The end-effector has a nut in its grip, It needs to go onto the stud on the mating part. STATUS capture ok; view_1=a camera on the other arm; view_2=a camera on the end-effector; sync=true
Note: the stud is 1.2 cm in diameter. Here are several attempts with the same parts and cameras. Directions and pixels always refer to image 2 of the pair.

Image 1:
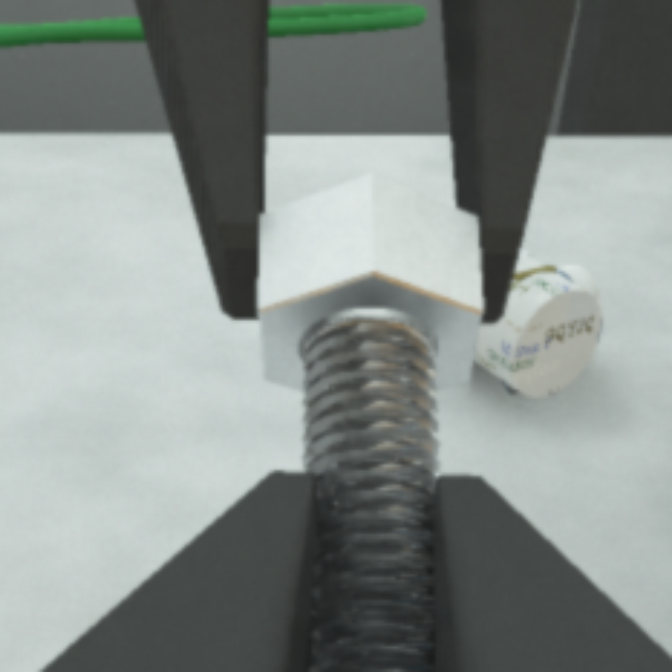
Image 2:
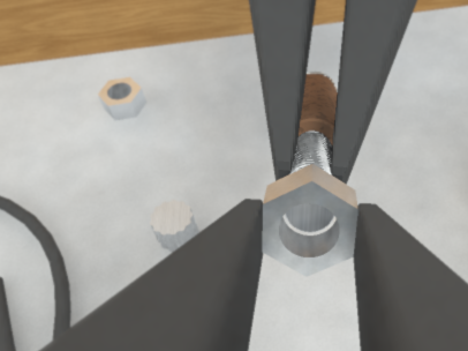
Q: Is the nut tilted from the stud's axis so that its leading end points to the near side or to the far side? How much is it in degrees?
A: 0°

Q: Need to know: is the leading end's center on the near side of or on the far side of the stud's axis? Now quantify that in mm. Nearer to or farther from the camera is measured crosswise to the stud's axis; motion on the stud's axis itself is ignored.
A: 0.0 mm
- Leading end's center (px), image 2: (309, 210)
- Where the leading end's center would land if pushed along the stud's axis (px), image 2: (309, 210)
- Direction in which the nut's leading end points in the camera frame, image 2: [0.02, -0.48, 0.88]

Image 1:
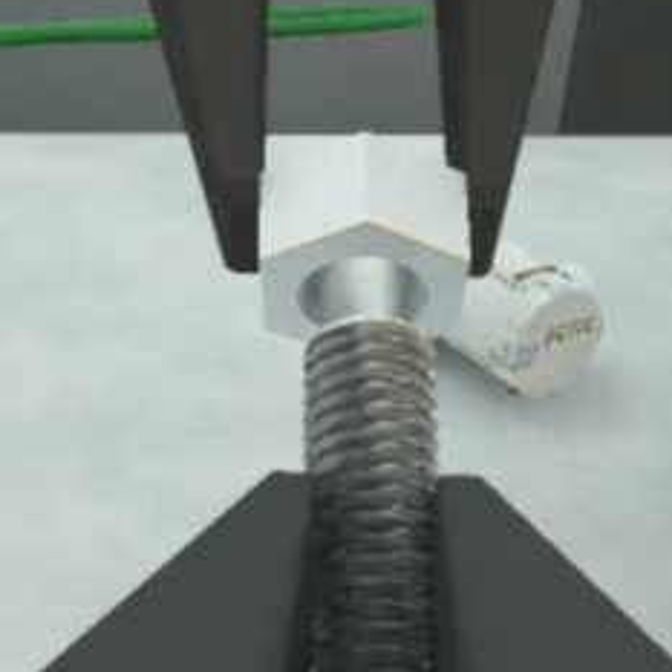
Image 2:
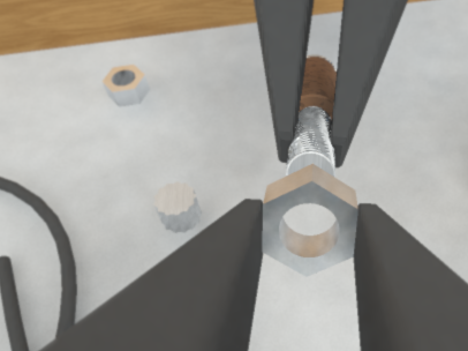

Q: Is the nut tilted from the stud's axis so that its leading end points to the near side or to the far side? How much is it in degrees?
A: 0°

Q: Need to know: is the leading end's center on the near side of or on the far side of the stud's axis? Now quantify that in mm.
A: Far side, 4.7 mm
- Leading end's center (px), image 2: (309, 210)
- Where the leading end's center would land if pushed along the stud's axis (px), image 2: (310, 194)
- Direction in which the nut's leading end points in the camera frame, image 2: [0.02, -0.48, 0.88]

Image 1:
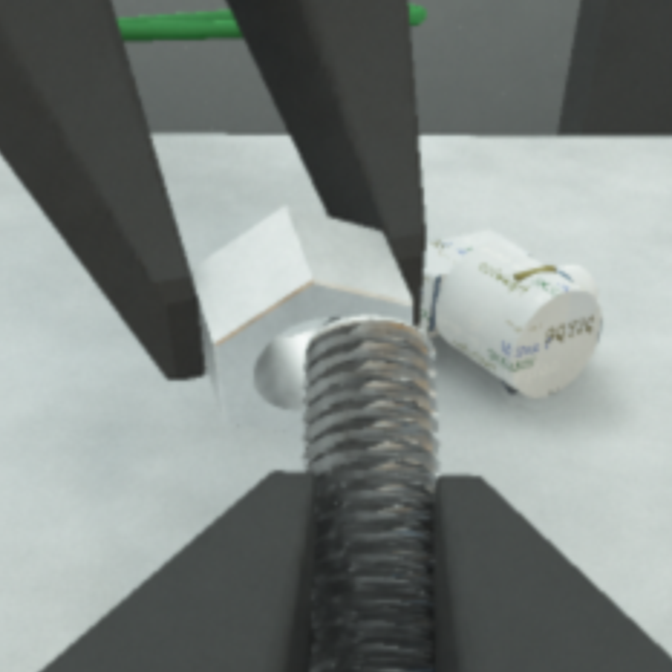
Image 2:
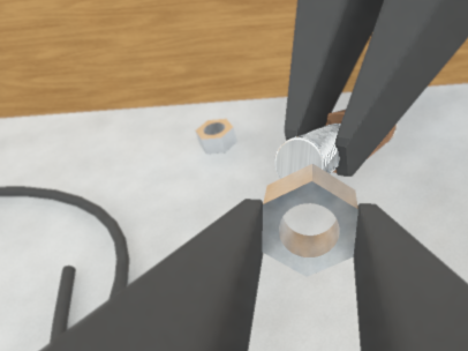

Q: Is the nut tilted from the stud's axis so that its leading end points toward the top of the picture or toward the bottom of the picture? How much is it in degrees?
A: Up, 11°

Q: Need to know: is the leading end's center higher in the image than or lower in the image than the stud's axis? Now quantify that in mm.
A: Lower, 9.5 mm
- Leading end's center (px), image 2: (309, 210)
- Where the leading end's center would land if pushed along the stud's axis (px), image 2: (314, 206)
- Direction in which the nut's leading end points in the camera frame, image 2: [0.02, -0.48, 0.88]

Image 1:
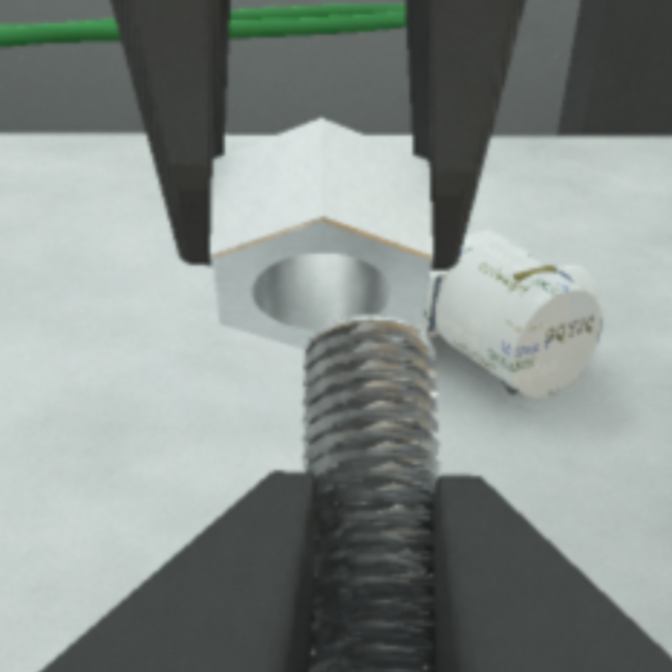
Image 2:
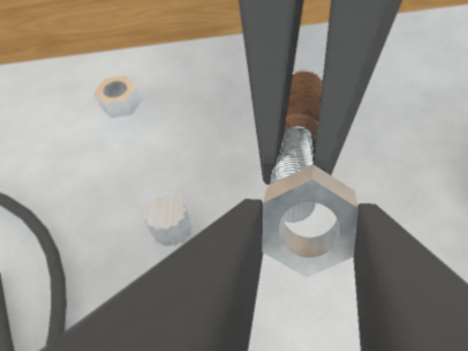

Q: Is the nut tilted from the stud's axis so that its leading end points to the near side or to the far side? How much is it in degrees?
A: Far side, 3°

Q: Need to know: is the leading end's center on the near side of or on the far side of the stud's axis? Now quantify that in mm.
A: Near side, 0.4 mm
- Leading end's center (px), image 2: (309, 211)
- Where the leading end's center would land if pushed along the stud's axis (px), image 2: (310, 201)
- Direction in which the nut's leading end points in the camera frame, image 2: [0.01, -0.44, 0.90]

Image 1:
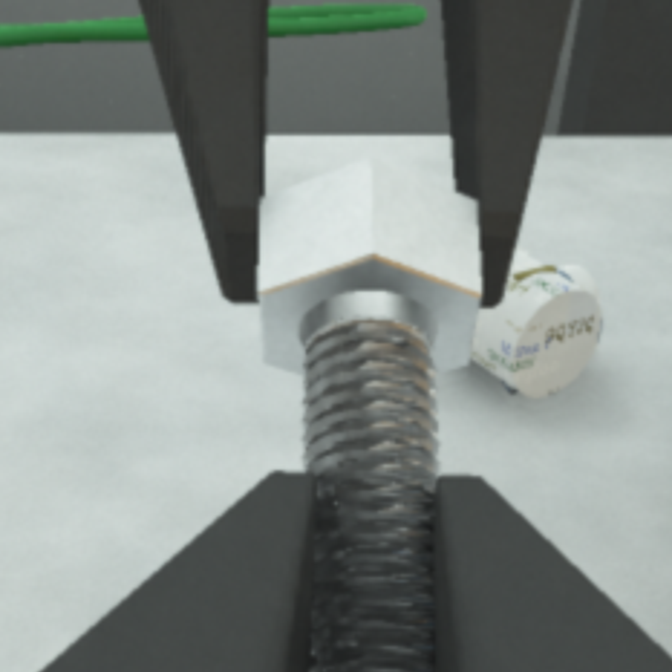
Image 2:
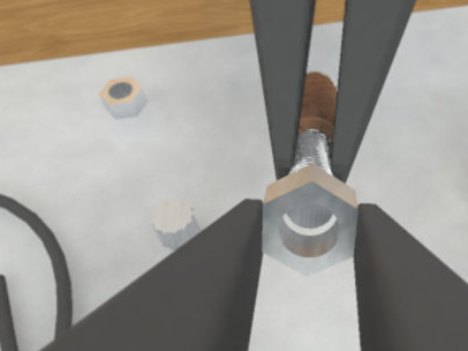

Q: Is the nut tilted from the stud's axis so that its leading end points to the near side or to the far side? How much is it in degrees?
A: 0°

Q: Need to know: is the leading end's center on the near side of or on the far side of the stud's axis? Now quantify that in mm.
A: 0.0 mm
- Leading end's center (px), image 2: (309, 210)
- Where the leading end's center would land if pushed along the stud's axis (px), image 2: (310, 206)
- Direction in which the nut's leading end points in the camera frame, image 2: [0.02, -0.48, 0.88]

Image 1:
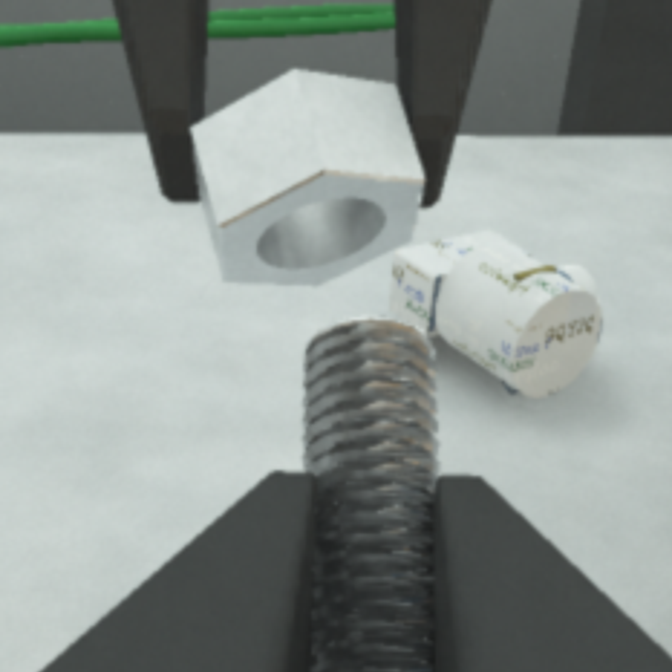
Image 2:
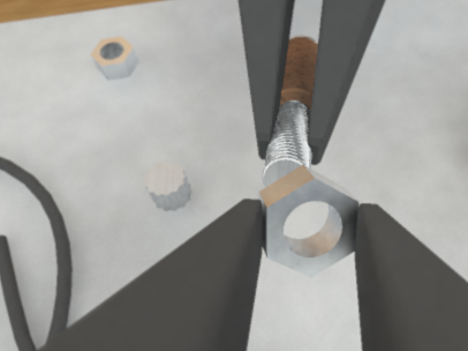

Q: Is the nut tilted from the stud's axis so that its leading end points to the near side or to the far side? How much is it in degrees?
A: Far side, 11°

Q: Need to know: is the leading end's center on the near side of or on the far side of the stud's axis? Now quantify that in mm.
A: Far side, 0.8 mm
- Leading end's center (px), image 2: (301, 212)
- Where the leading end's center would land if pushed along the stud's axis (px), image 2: (303, 184)
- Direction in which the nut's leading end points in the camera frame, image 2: [-0.24, -0.40, 0.88]
